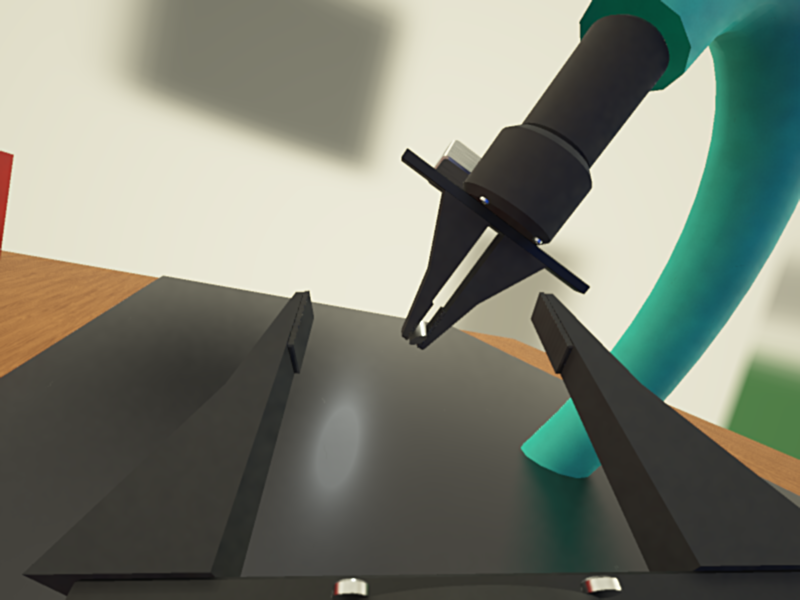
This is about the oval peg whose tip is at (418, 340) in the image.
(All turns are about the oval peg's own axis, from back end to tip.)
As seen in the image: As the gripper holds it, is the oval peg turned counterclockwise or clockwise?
clockwise
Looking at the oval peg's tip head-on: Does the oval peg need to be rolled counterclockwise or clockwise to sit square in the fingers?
counterclockwise
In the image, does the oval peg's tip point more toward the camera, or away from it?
toward
